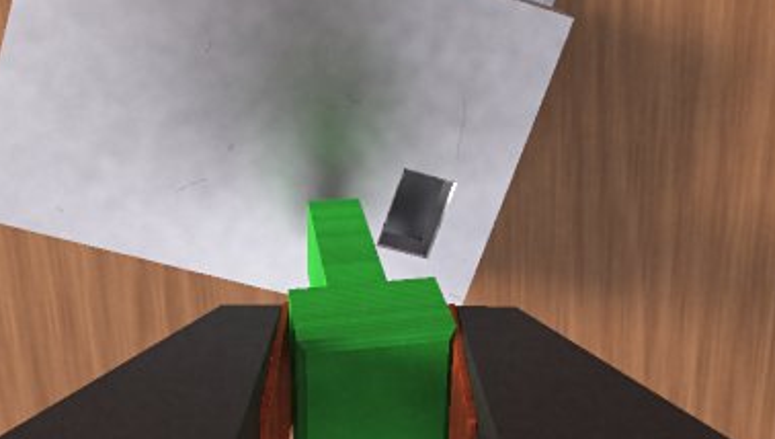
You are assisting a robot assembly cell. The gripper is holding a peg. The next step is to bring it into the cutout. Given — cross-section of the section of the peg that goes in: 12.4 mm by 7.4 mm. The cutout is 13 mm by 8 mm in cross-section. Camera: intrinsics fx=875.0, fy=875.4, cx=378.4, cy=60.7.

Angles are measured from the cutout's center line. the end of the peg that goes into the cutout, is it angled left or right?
left
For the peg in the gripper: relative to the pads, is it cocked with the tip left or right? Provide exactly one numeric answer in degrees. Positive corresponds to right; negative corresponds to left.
-10
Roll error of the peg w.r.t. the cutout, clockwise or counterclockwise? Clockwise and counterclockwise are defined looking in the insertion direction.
counterclockwise
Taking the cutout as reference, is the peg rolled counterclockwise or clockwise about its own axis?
counterclockwise
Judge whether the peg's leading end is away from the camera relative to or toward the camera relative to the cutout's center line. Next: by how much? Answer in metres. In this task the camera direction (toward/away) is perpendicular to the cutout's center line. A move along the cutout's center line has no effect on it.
toward, 0.0024 m
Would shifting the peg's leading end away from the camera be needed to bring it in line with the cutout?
yes
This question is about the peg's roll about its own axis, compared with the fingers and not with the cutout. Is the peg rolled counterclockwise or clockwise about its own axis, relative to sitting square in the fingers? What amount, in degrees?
clockwise, 1°
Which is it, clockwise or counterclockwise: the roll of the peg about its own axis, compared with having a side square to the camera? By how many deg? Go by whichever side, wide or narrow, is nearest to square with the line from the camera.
clockwise, 13°
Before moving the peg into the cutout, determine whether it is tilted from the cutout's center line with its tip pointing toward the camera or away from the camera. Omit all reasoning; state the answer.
toward
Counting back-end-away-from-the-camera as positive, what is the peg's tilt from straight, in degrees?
5 degrees
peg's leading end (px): [332, 236]
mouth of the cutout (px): [416, 214]
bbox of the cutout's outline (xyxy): [378, 170, 454, 257]
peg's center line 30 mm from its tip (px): [367, 369]
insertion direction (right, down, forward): [-0.09, -0.27, 0.96]
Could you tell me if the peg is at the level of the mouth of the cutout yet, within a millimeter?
no
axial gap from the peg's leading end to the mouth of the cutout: 0.0066 m
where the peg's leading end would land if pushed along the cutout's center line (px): [331, 217]
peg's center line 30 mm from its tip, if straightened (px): [343, 356]
